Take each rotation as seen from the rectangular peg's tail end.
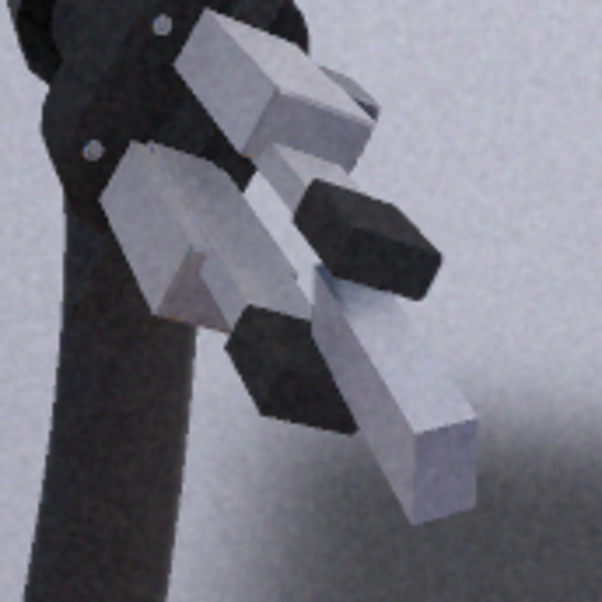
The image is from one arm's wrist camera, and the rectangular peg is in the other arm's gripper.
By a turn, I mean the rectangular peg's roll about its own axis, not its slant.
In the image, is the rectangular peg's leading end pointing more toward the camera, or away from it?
toward

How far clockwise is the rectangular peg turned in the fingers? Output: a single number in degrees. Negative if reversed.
28
